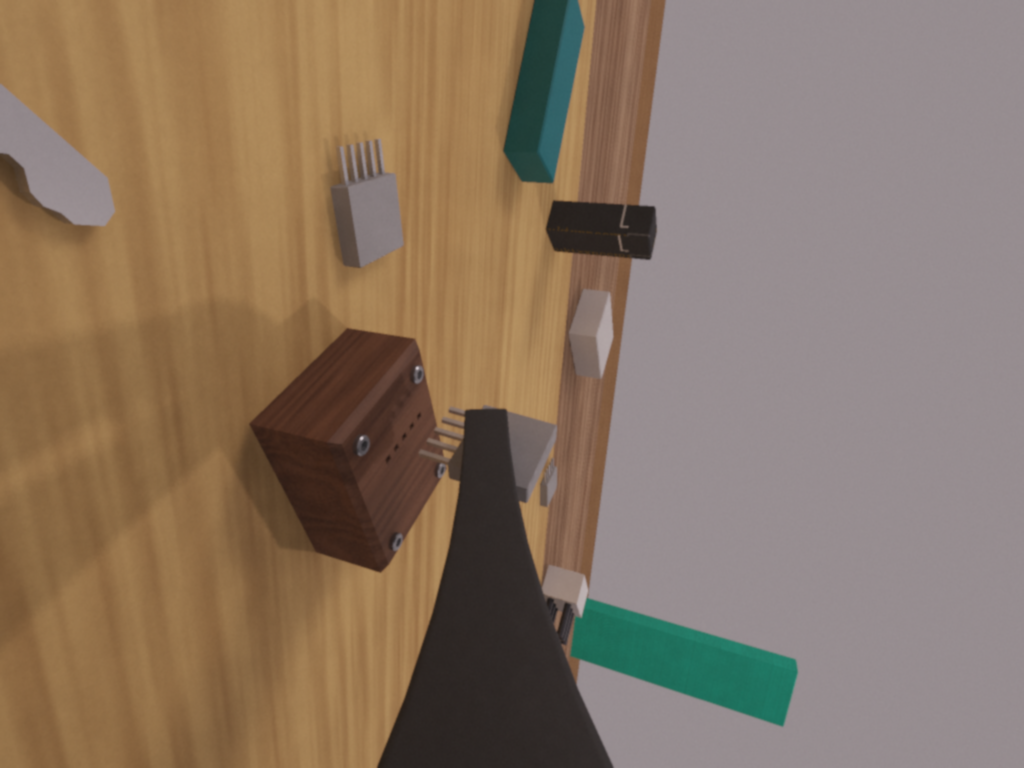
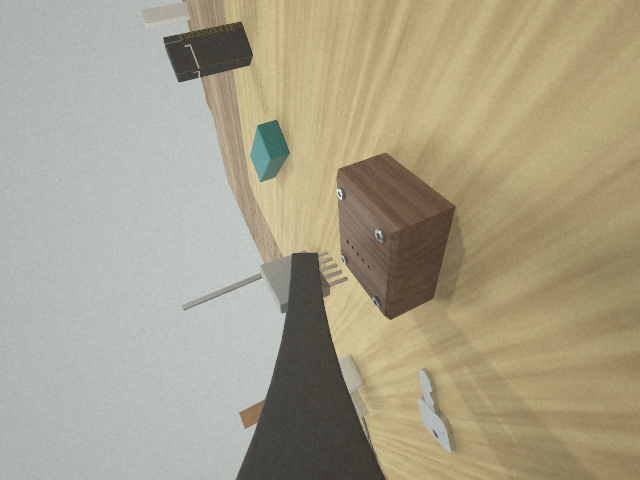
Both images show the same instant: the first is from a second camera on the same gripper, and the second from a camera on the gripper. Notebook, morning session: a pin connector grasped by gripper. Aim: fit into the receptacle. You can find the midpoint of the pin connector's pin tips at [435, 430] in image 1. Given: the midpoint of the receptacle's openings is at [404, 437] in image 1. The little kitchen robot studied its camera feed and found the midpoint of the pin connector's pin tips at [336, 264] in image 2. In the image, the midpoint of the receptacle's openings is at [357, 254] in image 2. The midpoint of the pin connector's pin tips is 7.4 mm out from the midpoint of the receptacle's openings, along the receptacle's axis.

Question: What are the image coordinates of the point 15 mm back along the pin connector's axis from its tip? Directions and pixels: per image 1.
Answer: [499, 449]
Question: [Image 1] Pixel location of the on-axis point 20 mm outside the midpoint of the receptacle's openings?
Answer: [487, 455]
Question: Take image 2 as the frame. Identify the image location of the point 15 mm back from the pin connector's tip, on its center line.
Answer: [297, 279]
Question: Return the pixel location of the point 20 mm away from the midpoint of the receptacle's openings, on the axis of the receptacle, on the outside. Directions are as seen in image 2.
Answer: [305, 276]
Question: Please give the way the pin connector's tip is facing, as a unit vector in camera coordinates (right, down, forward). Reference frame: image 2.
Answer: [0.89, -0.29, 0.34]
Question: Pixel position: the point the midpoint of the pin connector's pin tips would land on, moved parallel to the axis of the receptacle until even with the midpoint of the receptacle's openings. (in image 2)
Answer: [355, 256]
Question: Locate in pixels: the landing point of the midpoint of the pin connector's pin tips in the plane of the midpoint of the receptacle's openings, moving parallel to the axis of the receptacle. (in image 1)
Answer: [405, 423]
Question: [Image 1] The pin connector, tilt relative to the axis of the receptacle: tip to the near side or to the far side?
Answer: Near side
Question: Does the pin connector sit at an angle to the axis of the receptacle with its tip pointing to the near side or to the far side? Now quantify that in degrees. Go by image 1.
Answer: Near side, 4°
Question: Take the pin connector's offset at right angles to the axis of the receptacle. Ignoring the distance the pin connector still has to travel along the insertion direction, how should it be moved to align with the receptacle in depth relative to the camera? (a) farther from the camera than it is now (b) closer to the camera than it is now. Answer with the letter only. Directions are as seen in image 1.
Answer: a
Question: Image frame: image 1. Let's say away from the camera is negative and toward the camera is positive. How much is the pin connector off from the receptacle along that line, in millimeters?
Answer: +1.0 mm
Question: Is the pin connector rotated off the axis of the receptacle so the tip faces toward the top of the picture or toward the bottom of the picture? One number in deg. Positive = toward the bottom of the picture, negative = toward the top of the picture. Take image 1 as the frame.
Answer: -4
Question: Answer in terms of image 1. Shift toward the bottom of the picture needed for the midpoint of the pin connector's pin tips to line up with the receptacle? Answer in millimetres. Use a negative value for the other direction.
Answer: 2.9
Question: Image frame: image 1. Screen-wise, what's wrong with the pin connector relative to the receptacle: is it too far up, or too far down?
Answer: It's too far up on the screen.
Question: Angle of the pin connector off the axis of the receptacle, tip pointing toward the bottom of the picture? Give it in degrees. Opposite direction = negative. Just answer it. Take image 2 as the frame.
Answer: 3
